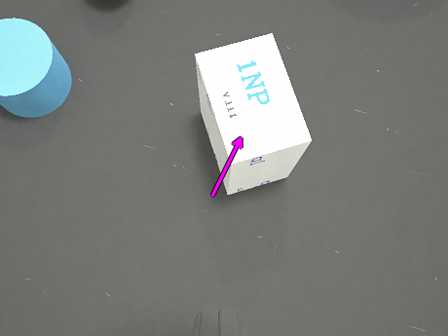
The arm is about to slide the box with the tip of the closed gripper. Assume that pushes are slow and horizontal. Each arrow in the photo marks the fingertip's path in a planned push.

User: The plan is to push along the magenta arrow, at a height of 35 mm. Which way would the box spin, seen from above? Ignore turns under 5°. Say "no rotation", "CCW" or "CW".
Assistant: CCW
